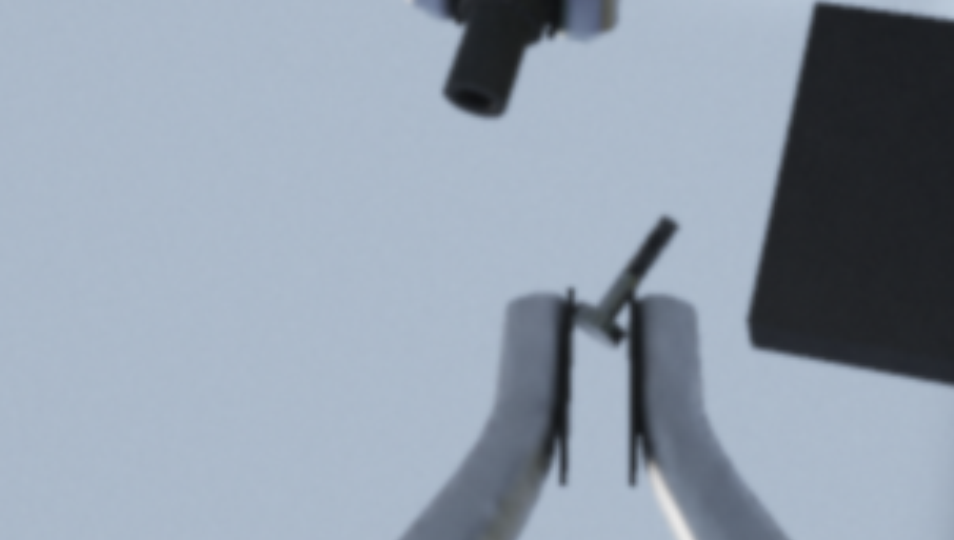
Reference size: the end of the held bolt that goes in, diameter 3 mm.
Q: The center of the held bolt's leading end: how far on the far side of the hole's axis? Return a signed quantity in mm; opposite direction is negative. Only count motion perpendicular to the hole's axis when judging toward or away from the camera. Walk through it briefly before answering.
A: Leading end at [671, 221], hole at [474, 101]
Gap along the axis ≈ 7.1 mm
Pushed straight in, it lands at [683, 172]
Its miss has a component of 6.3 px away from the camera
Scale that way ≈ 3.53 px/mm
Offset = 6.3 / 3.53 = 1.8 mm
=> +1.8
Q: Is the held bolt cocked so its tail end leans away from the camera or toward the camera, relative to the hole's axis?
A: away
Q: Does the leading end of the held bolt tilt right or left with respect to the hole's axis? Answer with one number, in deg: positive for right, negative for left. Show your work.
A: Leading end at [671, 221]
10 mm back along its center line: [625, 285]
If it were straight, that would be at [652, 294]
The difference has a component of 27.0 px left
At about 8.17 px/mm, that's 27.0 / 8.17 = 3.3 mm
Its tail end leans asin(3.3 / 10) = 19° that way, so its leading end points right
=> +19
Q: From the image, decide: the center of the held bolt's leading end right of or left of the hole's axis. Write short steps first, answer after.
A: Leading end at [671, 221], hole at [474, 101]
Gap along the axis ≈ 7.1 mm
Pushed straight in, it lands at [683, 172]
Its miss has a component of 220.9 px right
Scale that way ≈ 8.05 px/mm
Offset = 220.9 / 8.05 = 27.4 mm
=> right
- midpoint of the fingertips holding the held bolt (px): [601, 307]
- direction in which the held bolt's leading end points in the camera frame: [0.55, -0.79, 0.26]
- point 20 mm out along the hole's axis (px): [424, 247]
